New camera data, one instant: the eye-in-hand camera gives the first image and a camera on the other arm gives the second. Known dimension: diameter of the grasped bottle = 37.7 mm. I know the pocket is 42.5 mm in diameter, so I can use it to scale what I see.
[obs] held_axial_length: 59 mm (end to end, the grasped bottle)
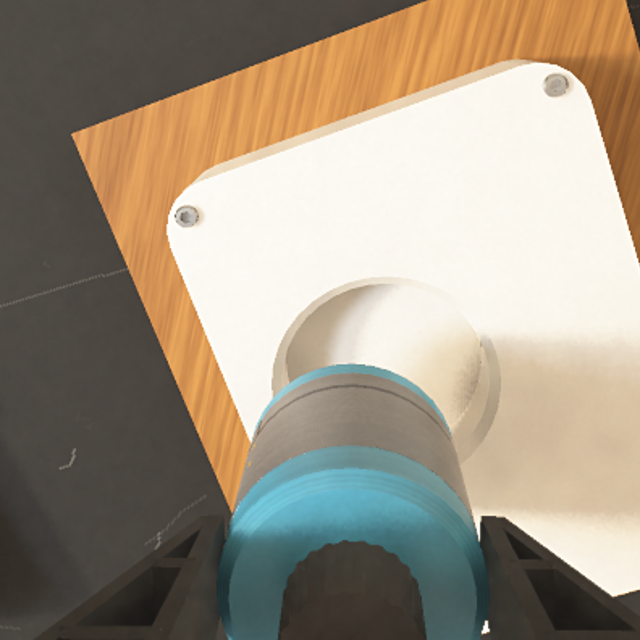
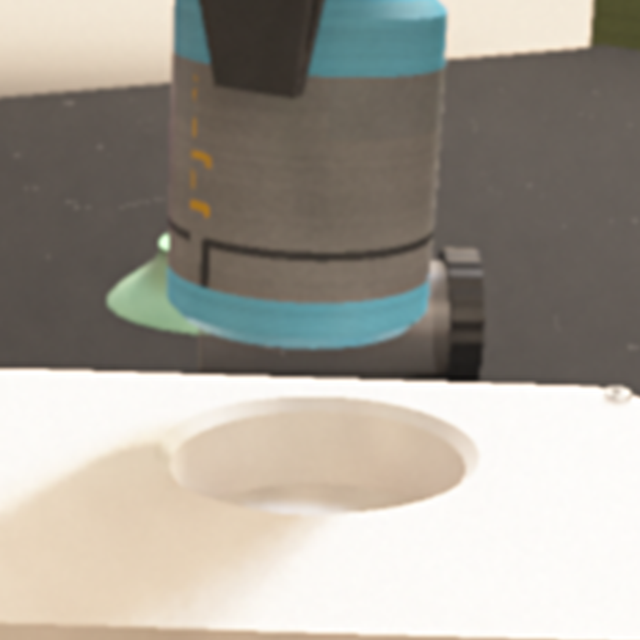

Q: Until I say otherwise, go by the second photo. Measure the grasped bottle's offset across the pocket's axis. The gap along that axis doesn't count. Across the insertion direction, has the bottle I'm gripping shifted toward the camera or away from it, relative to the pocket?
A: It has shifted away from the camera.
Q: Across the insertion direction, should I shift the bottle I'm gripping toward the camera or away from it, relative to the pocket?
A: I should shift it toward the camera.
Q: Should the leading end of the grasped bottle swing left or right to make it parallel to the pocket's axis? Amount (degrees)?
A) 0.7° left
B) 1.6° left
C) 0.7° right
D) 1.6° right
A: D
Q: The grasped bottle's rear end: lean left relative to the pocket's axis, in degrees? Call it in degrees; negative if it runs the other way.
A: -1.6
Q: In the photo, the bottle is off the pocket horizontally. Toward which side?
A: The left side
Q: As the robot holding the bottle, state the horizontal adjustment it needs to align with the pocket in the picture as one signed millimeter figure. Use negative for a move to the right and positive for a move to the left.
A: -3.5 mm
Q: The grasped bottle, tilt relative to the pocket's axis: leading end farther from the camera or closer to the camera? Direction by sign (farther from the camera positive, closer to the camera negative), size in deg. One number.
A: 0.7
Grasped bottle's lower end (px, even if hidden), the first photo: x=351, y=456
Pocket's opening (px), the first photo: x=385, y=386
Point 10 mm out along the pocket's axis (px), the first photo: x=387, y=406
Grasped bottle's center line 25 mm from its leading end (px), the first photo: x=351, y=523
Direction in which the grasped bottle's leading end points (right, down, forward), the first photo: [0.04, -0.21, 0.98]
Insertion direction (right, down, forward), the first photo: [0.04, -0.24, 0.97]
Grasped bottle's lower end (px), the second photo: x=297, y=311
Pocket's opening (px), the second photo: x=319, y=449
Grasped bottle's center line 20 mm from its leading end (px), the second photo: x=303, y=177
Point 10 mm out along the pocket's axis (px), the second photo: x=320, y=383
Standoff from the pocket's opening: 18.0 mm
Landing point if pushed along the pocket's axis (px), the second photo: x=295, y=426
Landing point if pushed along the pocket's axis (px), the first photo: x=351, y=416
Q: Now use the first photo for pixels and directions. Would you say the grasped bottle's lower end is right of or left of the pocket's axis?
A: Left
